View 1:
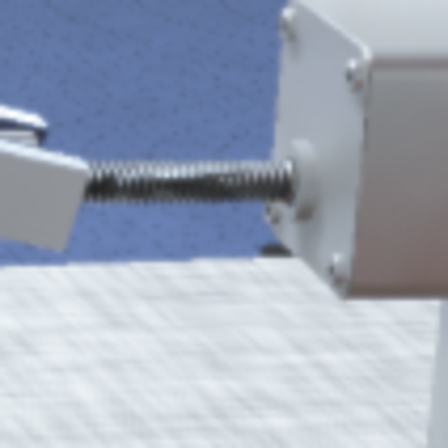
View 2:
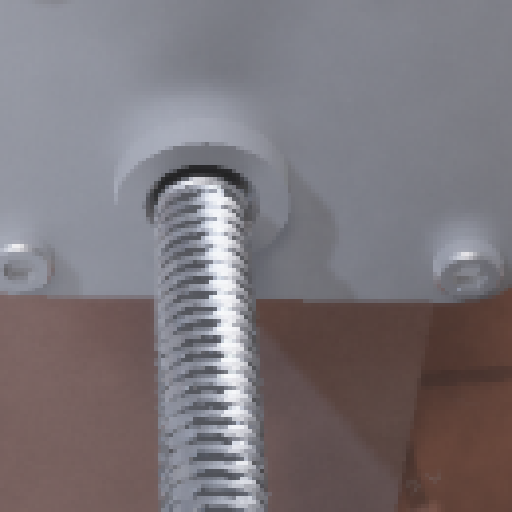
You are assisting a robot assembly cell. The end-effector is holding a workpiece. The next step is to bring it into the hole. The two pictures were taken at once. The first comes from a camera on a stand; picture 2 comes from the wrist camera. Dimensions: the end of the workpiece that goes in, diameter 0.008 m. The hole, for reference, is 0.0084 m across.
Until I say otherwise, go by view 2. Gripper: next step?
It's lined up and straight, so guide it straight in.
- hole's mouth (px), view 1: [289, 181]
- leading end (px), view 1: [288, 181]
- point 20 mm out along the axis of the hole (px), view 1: [179, 182]
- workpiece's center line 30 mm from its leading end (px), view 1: [123, 182]
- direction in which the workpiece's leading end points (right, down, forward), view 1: [1.00, -0.01, 0.03]
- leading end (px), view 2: [201, 207]
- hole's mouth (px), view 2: [202, 206]
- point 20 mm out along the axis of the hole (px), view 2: [209, 393]
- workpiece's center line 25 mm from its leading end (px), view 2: [211, 447]
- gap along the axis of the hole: 0.2 mm
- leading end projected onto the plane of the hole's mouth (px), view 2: [201, 206]
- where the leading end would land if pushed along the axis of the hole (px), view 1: [289, 181]
